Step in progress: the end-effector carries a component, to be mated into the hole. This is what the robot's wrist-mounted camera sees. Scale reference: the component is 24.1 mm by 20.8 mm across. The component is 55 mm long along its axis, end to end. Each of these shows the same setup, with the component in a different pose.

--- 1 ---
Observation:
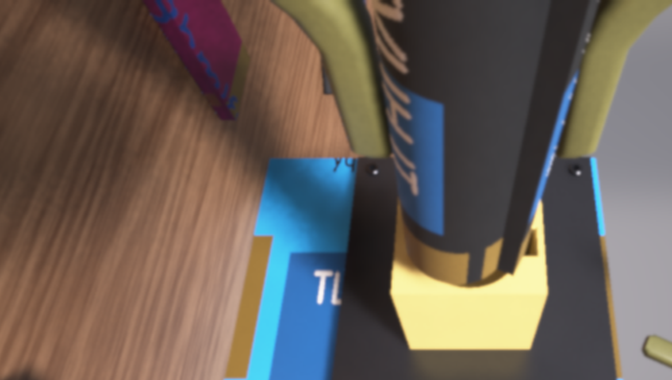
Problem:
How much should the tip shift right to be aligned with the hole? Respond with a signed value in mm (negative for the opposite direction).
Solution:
+2.7
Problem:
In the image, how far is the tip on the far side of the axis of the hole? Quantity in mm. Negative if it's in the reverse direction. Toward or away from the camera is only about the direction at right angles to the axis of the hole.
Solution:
-3.6
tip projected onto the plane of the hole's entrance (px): (457, 255)
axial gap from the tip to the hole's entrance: 6.6 mm

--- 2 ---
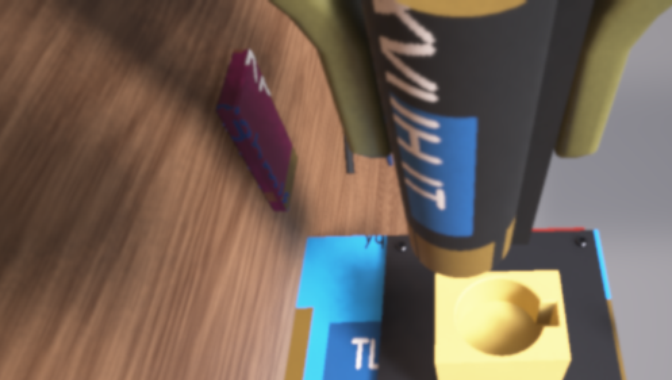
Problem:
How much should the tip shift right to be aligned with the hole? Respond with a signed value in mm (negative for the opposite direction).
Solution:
+9.4
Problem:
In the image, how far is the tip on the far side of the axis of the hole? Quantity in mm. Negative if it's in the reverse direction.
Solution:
+3.1
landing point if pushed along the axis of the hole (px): (463, 303)
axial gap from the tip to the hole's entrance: 28.4 mm

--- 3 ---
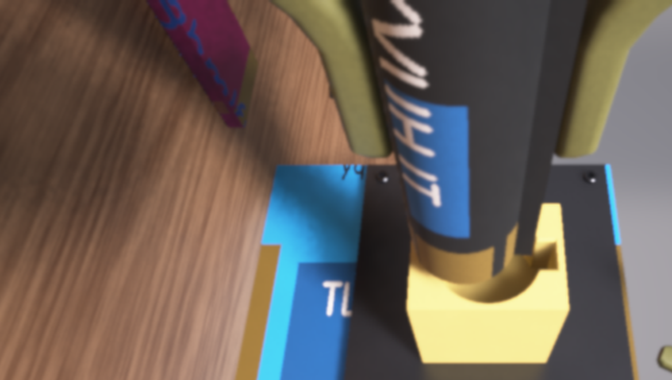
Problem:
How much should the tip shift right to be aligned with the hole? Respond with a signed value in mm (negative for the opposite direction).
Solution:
+4.7
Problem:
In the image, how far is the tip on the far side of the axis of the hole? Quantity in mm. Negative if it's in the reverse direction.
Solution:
+0.7
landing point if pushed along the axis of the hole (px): (464, 251)
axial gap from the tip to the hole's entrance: 4.7 mm

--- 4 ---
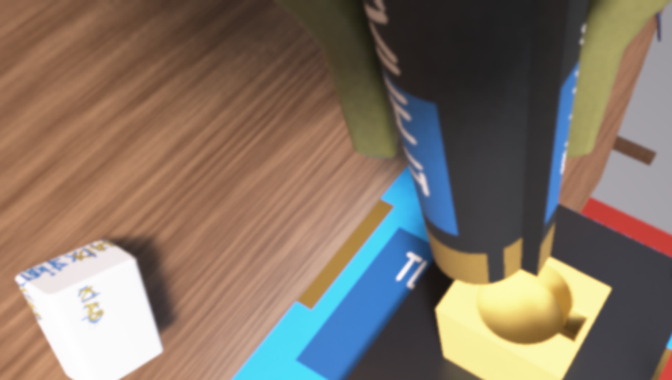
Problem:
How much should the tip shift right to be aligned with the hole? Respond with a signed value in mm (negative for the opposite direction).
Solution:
+10.6
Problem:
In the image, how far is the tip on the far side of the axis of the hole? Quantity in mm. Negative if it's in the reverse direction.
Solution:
+3.1
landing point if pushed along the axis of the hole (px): (480, 281)
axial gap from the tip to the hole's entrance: 17.9 mm

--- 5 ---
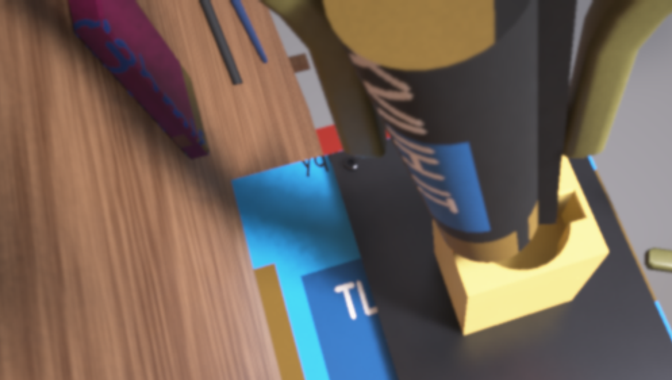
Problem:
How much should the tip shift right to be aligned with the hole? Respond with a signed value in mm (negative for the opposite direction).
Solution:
+6.7
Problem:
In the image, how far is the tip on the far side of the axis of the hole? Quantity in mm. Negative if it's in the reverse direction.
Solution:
-3.5
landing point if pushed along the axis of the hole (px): (485, 228)
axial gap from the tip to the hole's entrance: 6.3 mm
